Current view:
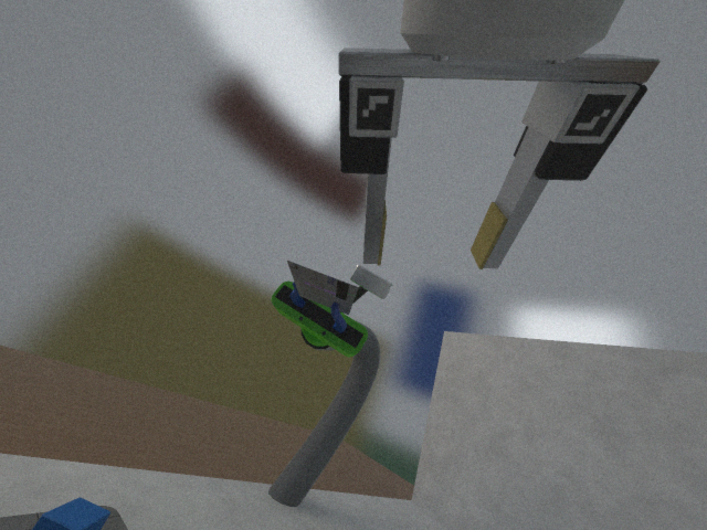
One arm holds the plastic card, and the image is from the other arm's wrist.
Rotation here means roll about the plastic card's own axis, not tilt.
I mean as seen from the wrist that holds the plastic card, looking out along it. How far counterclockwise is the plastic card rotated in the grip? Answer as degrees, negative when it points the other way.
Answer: -10.6
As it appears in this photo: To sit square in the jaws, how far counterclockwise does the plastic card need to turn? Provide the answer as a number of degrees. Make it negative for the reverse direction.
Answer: -10.6
